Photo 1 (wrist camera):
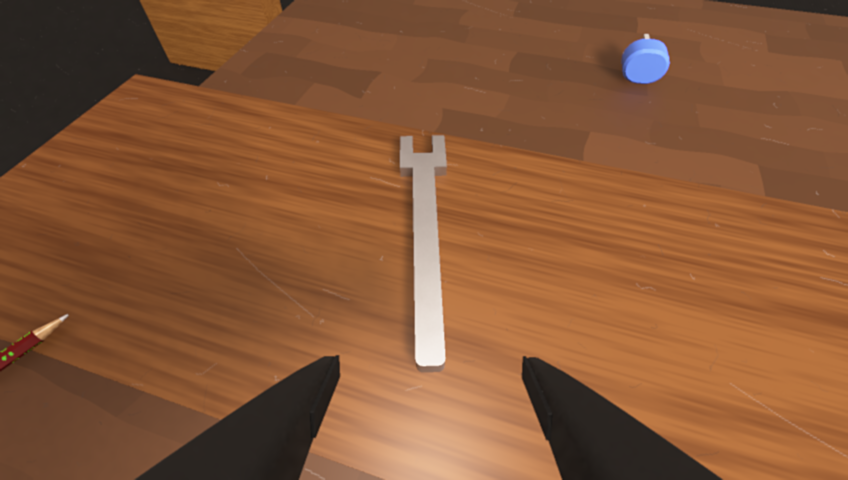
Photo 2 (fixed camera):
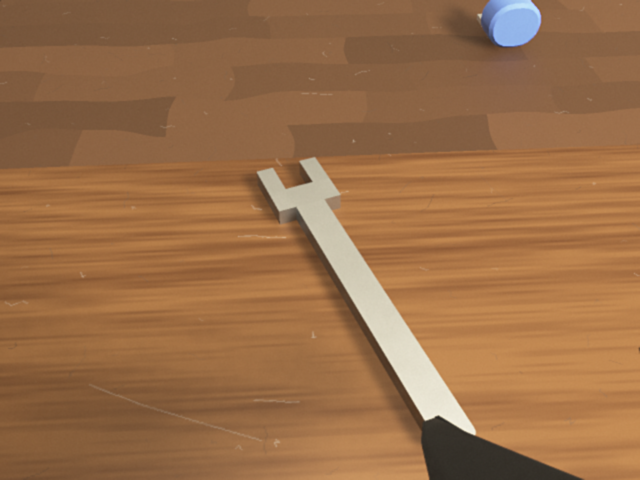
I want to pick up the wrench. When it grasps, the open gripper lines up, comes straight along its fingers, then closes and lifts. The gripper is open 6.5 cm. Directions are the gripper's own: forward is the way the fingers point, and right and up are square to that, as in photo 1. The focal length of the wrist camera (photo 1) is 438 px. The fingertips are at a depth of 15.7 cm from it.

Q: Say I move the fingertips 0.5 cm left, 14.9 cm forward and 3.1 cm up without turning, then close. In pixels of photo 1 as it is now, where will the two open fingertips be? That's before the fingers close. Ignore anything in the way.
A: (376, 217) and (472, 217)

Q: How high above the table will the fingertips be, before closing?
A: 0.9 cm

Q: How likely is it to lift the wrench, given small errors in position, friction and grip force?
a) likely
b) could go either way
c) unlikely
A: a

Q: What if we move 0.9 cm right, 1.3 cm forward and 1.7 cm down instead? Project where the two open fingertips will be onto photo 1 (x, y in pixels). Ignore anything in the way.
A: (371, 390) and (536, 391)

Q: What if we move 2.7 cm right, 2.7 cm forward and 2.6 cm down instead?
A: (418, 390) and (569, 391)
